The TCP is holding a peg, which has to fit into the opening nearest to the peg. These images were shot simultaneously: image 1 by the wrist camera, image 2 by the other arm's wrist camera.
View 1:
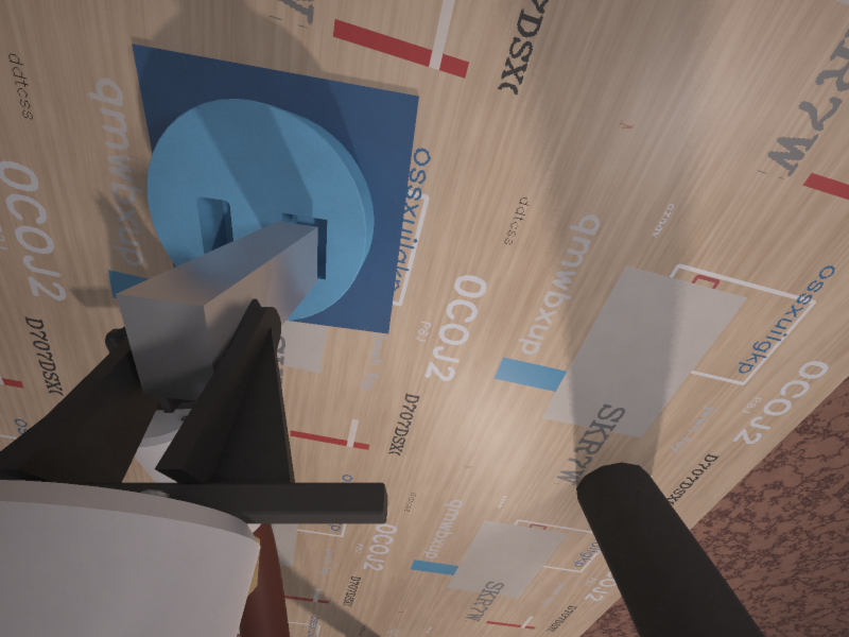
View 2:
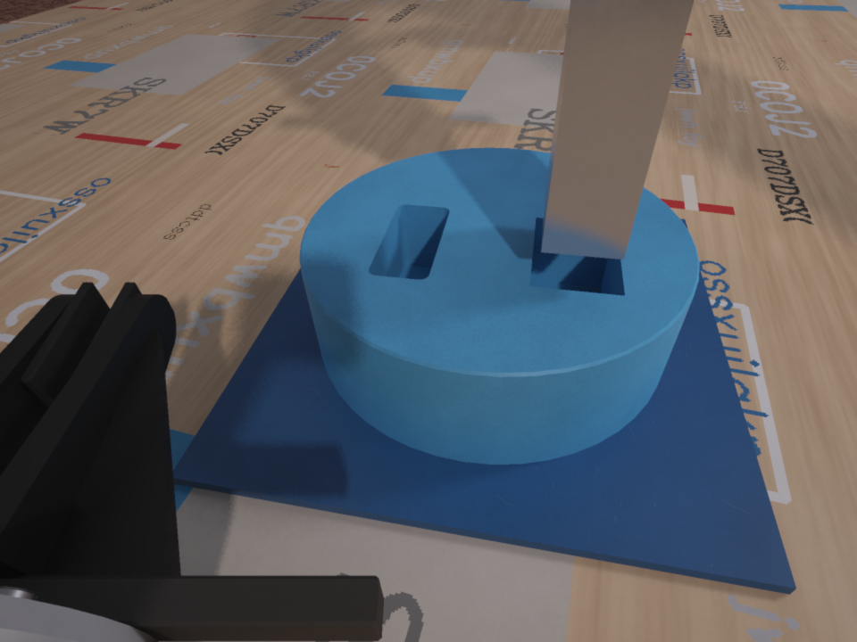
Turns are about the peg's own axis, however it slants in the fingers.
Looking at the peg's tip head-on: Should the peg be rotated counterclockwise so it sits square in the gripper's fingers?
no
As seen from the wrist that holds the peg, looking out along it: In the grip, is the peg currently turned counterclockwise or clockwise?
clockwise
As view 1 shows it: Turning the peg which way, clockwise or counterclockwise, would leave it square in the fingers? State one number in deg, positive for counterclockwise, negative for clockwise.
9
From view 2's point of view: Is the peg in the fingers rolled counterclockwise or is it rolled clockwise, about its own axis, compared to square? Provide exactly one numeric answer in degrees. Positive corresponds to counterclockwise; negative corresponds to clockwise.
-9
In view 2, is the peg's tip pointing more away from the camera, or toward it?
away
